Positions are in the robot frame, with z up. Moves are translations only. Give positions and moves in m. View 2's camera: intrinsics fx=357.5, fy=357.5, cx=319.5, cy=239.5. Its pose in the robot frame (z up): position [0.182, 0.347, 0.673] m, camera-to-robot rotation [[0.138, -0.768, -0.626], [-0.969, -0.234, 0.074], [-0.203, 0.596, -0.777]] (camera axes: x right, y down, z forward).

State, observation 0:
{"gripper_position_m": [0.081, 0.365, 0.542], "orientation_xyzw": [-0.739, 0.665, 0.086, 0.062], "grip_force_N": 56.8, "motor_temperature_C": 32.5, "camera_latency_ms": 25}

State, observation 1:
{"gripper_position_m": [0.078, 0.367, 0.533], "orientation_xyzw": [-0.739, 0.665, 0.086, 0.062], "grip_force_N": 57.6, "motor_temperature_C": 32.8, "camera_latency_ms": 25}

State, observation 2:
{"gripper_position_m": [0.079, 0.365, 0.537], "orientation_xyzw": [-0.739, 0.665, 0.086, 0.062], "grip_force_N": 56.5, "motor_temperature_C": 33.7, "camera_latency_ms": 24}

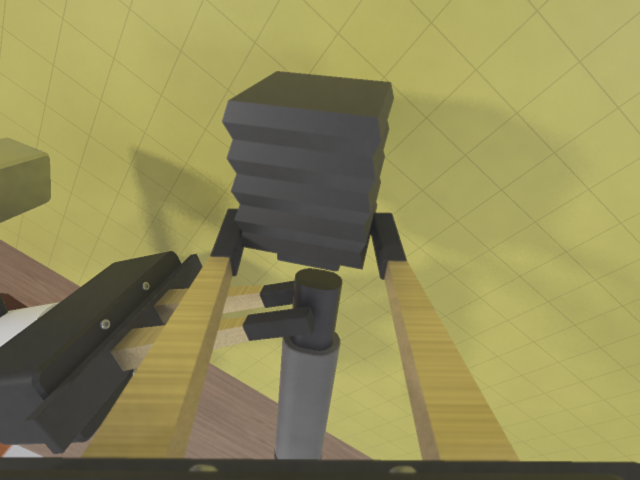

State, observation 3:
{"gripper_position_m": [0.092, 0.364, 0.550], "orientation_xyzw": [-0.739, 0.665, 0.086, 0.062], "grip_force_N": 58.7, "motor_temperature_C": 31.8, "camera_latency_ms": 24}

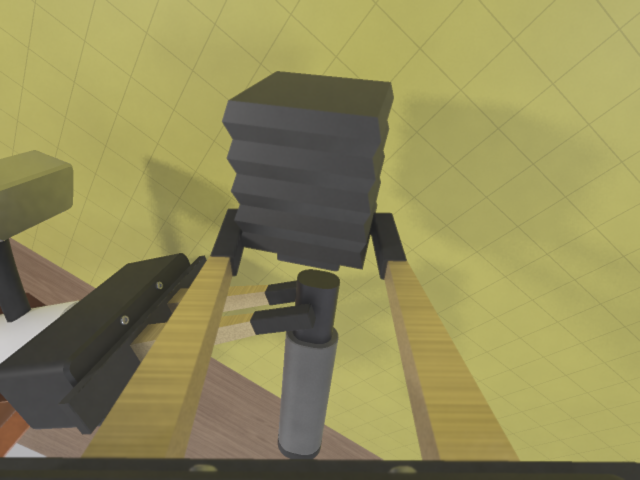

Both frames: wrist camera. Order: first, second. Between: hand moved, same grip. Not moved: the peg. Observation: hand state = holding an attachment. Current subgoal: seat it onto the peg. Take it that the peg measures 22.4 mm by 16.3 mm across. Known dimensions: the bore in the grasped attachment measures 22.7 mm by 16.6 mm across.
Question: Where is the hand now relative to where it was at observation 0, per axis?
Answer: [0.011, -0.001, 0.008]
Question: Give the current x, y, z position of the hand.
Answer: [0.092, 0.364, 0.550]
